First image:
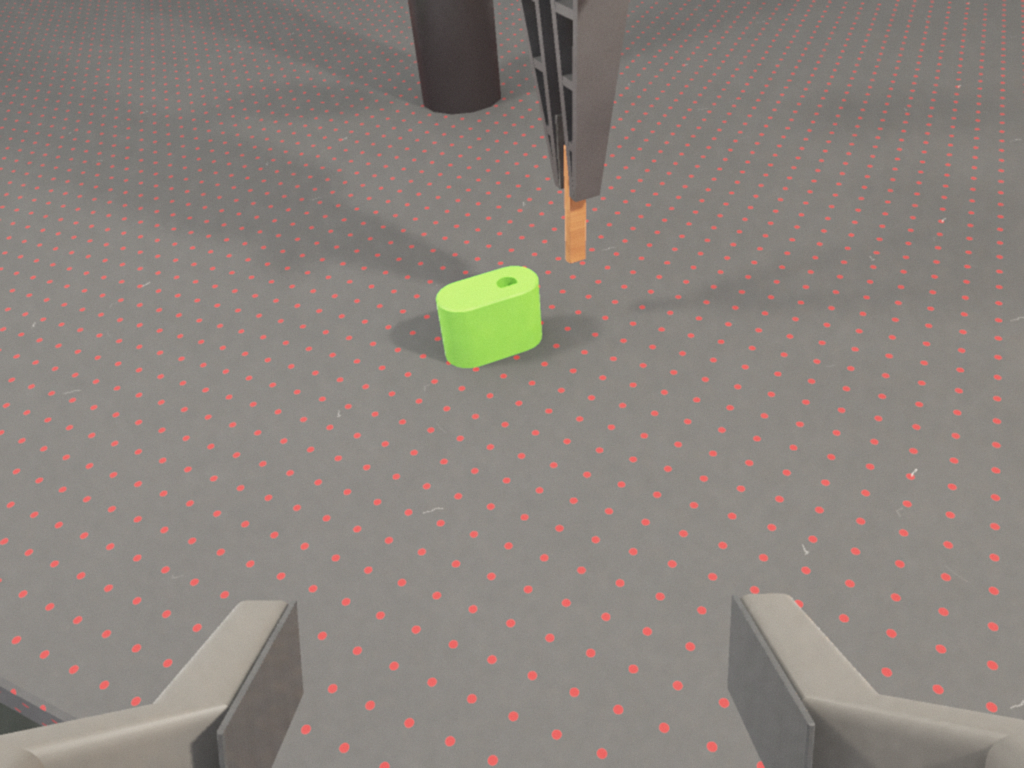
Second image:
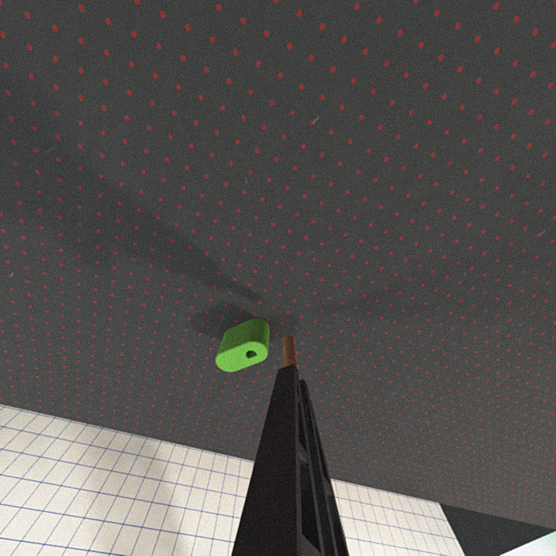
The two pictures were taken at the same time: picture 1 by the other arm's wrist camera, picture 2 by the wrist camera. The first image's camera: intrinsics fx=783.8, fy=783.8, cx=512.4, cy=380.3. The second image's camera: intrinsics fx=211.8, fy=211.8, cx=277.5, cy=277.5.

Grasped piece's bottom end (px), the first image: [575, 259]
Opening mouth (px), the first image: [506, 282]
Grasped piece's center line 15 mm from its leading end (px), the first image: [575, 230]
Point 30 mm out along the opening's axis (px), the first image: [500, 222]
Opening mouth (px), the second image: [251, 354]
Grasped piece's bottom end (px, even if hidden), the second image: [288, 339]
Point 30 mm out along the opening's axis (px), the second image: [245, 387]
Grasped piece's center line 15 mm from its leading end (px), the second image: [289, 353]
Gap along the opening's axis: 0.2 mm
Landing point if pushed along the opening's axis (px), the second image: [288, 338]
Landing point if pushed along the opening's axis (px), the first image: [575, 259]
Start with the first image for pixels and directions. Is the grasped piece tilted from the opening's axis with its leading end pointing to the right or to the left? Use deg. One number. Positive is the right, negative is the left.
-1
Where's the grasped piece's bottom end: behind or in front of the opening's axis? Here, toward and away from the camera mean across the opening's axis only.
Behind
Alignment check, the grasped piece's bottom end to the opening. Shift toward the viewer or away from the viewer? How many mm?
14.8 mm toward
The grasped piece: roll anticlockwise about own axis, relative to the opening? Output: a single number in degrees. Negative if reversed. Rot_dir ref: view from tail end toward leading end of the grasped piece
0
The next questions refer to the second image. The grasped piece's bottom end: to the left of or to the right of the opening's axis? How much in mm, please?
29.2 mm right
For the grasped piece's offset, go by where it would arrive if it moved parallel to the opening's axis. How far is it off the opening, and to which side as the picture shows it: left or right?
29.2 mm to the right
